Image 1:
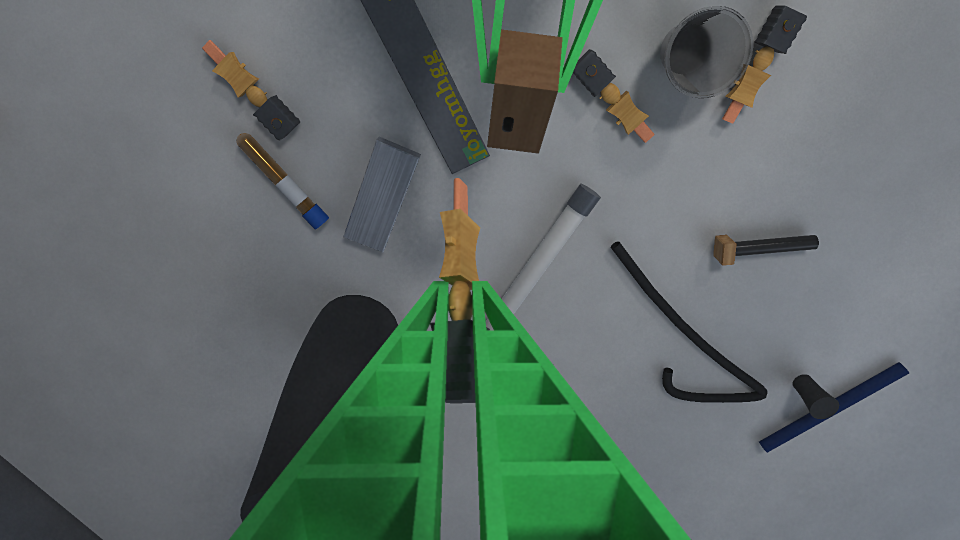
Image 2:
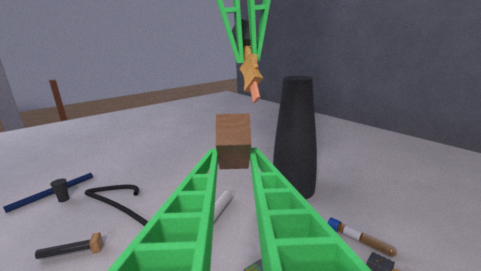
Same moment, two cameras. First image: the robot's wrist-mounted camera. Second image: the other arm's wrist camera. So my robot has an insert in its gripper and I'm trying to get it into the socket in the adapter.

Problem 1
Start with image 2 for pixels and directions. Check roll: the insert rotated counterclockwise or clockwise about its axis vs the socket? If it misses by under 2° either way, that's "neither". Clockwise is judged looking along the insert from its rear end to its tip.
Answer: Counterclockwise

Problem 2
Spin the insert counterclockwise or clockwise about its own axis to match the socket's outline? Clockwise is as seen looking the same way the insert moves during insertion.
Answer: Clockwise

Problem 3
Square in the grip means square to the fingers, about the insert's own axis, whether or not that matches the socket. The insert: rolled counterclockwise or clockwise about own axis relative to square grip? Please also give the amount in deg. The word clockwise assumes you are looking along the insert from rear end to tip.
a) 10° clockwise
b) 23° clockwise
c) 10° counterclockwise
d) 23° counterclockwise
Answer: d

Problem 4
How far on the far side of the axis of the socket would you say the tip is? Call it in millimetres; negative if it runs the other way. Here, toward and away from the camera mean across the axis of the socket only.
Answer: 0.7

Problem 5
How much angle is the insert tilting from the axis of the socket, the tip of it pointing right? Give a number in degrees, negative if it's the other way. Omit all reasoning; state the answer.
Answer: 7

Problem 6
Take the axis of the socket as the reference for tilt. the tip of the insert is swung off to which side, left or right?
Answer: right

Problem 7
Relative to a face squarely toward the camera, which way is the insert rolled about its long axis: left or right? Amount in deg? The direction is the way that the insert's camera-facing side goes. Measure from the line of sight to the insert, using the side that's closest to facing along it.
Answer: Can't tell exactly from this view: probably between 5° right and 44° right. I'd look again from closer, or from another side.

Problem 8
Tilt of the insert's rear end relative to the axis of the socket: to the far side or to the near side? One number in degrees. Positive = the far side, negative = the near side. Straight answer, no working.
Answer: -1
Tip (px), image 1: (460, 183)
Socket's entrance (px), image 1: (507, 124)
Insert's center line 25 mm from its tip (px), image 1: (460, 273)
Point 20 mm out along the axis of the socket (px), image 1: (500, 190)
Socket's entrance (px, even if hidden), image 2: (238, 131)
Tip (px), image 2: (256, 99)
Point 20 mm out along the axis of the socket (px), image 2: (237, 99)
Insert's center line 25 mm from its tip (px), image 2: (249, 65)
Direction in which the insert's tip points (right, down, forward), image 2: [0.16, 0.89, -0.44]
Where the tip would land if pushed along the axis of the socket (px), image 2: (258, 130)
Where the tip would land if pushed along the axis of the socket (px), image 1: (469, 119)

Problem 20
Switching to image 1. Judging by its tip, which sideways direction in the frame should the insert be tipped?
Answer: Right

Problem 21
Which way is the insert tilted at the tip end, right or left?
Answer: Left
